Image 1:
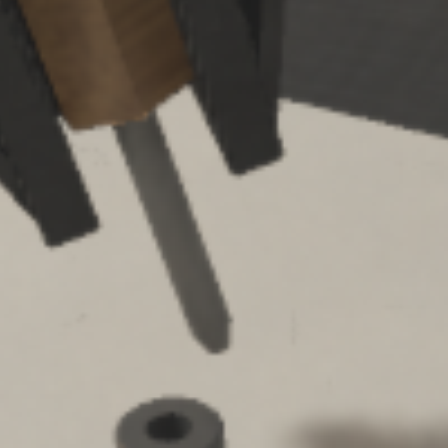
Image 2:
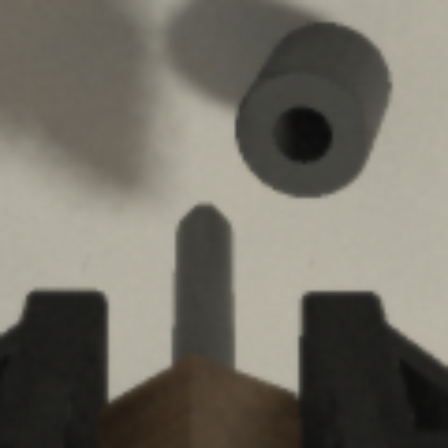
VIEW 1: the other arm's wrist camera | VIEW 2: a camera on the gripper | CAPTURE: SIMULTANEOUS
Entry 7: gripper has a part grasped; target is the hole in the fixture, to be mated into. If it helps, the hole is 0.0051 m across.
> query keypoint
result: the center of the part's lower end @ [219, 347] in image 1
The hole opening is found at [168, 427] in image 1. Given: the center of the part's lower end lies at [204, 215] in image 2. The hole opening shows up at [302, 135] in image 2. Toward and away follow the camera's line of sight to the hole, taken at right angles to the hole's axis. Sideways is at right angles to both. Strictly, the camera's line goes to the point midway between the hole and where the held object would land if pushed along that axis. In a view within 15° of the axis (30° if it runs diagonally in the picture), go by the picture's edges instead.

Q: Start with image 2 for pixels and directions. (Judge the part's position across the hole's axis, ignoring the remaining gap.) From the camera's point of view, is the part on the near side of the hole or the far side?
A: The far side.

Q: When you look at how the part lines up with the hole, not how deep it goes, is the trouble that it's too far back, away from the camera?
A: Yes

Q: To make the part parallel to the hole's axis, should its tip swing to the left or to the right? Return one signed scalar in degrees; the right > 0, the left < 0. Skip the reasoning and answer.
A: 15

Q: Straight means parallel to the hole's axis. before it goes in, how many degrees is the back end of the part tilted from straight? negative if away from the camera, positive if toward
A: -3°

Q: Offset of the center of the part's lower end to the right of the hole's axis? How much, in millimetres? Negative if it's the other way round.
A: -4.1
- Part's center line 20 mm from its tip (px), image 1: [158, 184]
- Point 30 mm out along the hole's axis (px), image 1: [140, 180]
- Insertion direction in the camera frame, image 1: [0.04, 0.73, 0.68]
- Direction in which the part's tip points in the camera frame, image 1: [0.28, 0.75, 0.60]
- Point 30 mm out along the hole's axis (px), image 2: [231, 282]
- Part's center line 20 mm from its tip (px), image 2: [203, 356]
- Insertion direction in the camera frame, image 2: [0.20, -0.32, 0.92]
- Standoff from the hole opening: 4.4 mm
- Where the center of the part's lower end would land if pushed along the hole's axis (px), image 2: [215, 196]
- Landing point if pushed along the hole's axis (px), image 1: [222, 380]

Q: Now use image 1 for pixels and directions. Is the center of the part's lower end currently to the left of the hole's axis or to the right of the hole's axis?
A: Right
